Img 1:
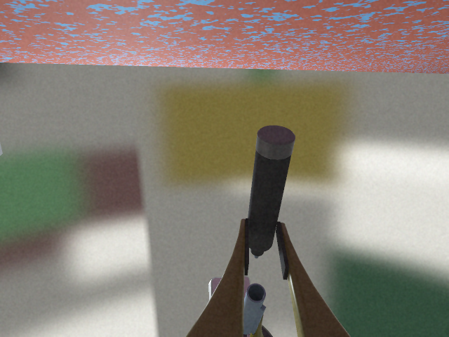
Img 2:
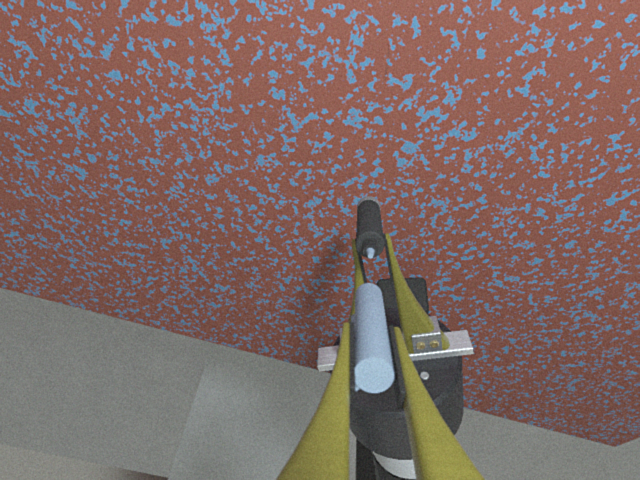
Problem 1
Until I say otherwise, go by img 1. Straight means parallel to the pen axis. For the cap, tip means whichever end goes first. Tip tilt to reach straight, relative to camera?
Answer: 7° away from the camera.
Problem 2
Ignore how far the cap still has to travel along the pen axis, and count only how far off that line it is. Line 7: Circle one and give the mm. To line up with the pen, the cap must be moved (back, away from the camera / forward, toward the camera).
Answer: Back, away from the camera, 6.4 mm
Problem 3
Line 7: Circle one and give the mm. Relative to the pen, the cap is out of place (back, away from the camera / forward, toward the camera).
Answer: Forward, toward the camera, 6.4 mm
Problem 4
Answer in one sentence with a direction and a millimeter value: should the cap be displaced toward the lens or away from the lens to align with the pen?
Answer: It should be displaced 6.4 mm away from the lens.
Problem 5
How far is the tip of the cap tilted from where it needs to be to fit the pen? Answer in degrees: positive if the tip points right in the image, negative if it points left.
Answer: +3°
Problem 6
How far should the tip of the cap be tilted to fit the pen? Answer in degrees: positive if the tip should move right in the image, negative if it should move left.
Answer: -3°
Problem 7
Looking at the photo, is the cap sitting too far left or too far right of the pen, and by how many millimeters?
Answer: Too far right, 3.3 mm
